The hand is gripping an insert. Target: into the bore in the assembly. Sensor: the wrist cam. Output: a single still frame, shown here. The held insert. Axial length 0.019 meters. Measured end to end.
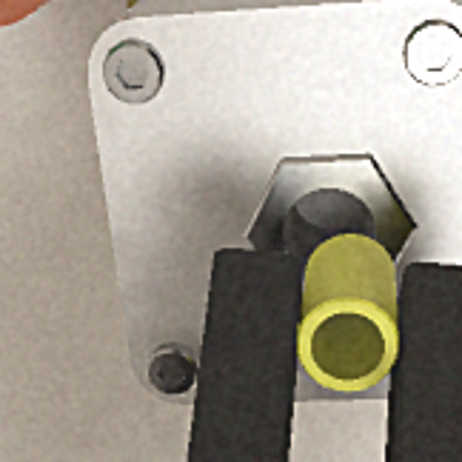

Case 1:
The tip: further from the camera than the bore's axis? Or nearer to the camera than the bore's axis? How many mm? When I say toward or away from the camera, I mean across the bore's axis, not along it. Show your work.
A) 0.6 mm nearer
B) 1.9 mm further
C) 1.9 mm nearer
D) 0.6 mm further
Tip at (350,277), bore at (329,233)
Gap along the axis ≈ 8.2 mm
Pushed straight in, it lands at (351,250)
Its miss has a component of 15.5 px further from the camera
Scale that way ≈ 8.19 px/mm
Offset = 15.5 / 8.19 = 1.9 mm
Answer: B
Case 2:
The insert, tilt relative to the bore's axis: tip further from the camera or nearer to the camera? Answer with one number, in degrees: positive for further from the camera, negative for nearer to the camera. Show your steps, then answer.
If it were straight, the insert would be seen about 22° from end-on
It's seen about 21° from end-on
Its tail end leans 22 - 21 = 1° nearer to the camera, so its tip points further from the camera
Answer: 1
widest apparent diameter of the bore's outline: 93 px
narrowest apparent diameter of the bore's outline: 88 px
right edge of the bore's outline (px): (376,236)
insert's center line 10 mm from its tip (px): (348,311)
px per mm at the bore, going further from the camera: 8.2
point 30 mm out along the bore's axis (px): (318,345)
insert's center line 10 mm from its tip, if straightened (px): (348,314)
